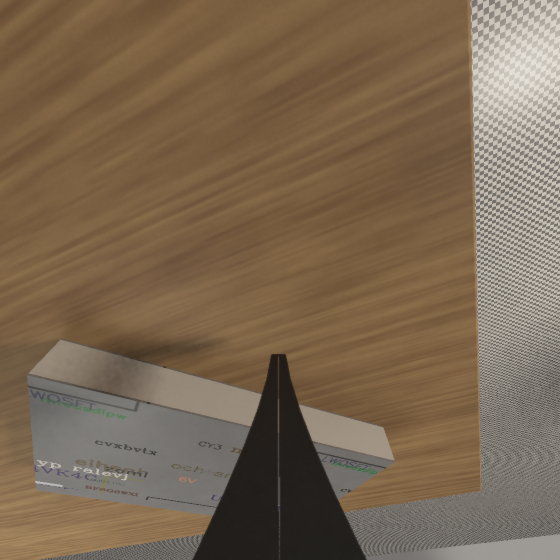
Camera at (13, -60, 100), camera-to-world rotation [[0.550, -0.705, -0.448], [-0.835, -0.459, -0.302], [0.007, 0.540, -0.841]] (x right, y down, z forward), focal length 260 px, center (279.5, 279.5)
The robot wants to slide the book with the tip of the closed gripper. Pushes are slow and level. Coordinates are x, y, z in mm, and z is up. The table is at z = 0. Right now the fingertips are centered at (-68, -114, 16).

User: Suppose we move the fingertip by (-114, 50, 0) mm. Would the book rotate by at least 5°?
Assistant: Yes
